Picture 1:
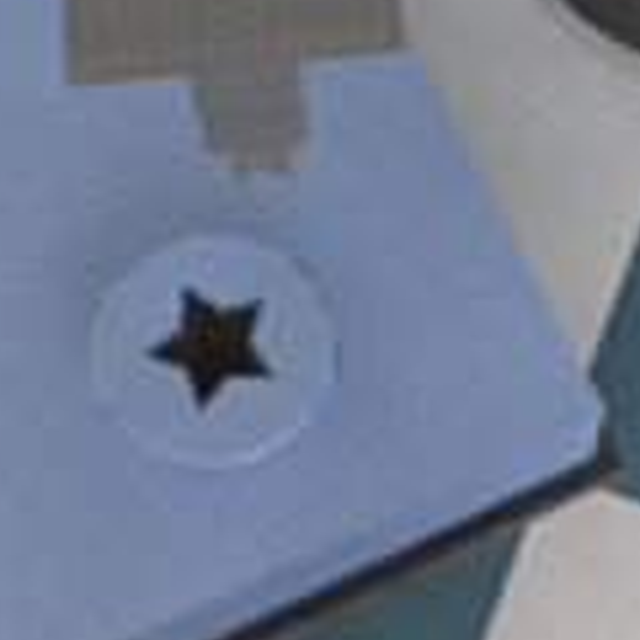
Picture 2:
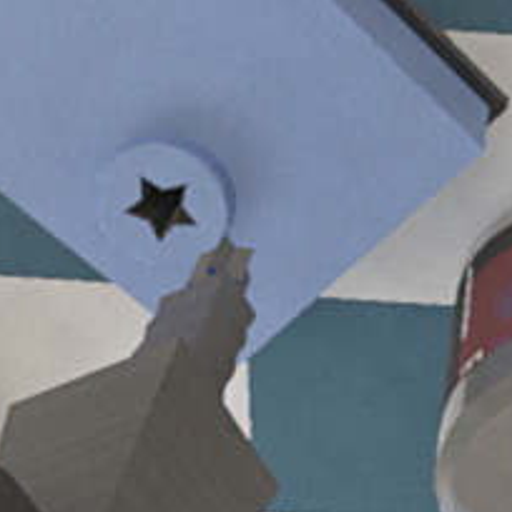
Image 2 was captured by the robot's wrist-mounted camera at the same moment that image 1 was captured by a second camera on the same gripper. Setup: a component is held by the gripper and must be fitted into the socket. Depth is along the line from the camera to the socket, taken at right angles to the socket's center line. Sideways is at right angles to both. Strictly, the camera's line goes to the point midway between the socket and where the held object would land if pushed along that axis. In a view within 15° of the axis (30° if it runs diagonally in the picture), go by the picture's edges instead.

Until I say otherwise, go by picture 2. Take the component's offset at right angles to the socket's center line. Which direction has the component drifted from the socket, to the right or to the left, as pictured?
It has drifted to the right.

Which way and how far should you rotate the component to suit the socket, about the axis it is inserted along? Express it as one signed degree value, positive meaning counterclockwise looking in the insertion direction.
+19°

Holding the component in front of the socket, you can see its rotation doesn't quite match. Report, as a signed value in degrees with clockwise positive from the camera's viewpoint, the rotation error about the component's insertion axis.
+19 degrees

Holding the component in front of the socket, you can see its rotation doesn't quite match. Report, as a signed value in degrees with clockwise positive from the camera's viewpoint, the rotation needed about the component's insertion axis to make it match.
-19 degrees
